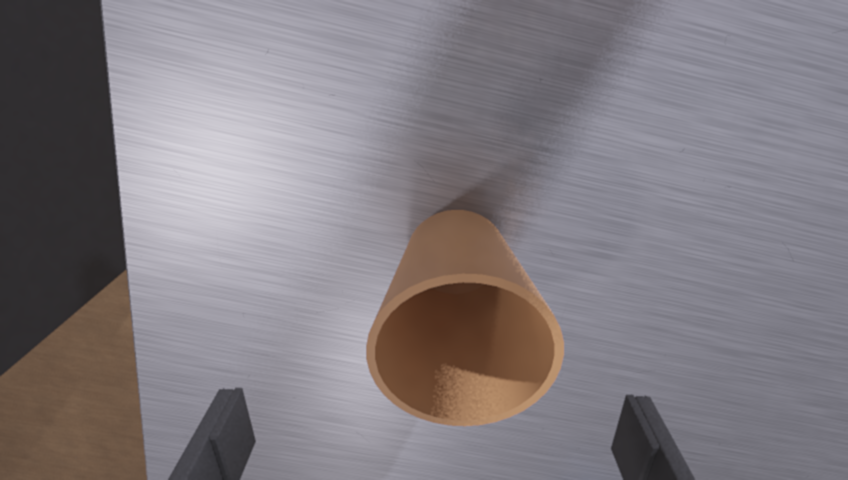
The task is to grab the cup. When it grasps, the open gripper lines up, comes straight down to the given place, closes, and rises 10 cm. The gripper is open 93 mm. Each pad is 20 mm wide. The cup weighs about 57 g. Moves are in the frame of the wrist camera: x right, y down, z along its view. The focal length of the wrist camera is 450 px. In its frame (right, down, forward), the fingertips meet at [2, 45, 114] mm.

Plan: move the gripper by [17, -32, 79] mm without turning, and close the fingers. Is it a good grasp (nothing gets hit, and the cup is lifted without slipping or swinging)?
Yes.

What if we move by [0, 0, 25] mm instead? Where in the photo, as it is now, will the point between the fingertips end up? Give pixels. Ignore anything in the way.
[430, 386]

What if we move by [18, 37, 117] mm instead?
[462, 399]
